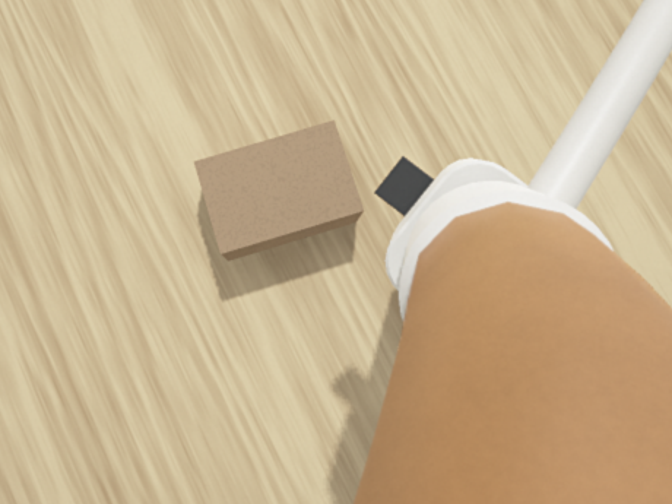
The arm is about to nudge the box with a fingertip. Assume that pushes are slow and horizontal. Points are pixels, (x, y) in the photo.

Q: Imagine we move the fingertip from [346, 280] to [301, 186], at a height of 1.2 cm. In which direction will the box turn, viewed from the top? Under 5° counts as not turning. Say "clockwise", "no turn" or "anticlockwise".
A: anticlockwise
